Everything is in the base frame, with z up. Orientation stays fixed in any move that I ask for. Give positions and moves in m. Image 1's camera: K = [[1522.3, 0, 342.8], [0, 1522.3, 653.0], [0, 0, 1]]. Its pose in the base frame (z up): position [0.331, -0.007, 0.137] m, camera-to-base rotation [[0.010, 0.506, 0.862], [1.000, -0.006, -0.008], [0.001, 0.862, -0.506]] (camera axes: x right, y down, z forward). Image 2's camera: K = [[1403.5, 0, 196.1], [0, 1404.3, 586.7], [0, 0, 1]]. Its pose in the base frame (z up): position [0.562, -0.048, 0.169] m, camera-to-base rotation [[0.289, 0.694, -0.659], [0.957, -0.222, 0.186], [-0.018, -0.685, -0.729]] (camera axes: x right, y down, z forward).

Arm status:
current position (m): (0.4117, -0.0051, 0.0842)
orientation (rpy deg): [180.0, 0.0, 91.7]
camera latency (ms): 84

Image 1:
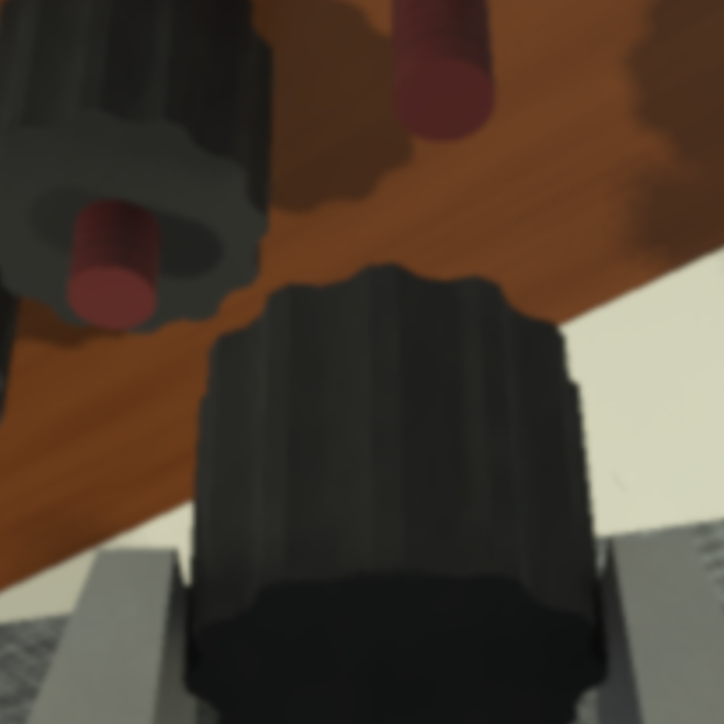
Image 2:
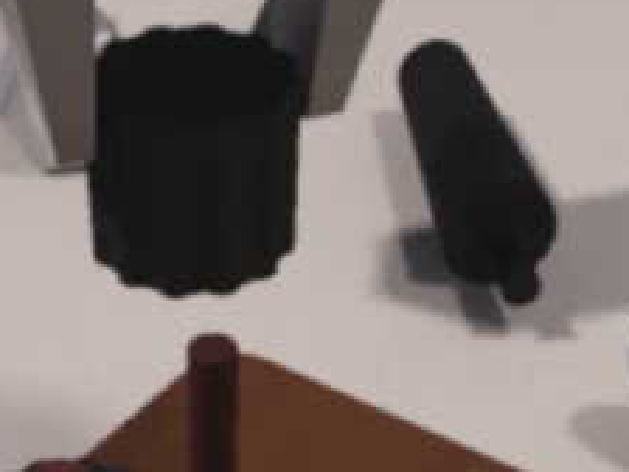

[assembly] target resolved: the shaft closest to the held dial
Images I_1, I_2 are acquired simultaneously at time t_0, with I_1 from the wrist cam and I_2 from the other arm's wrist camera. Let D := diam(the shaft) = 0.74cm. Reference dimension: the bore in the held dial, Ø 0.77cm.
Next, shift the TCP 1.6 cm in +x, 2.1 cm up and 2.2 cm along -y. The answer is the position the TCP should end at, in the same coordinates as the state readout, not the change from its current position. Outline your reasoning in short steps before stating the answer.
Now at (0.4117, -0.0051, 0.0842)
Move by (0.0160, -0.0220, 0.0210)
x: 0.4117 + 0.0160 = 0.4277
y: -0.0051 - 0.0220 = -0.0271
z: 0.0842 + 0.0210 = 0.1052
=> (0.4277, -0.0271, 0.1052)

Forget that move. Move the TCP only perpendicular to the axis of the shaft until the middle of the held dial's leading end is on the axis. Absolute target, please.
(0.4054, -0.0008, 0.0842)
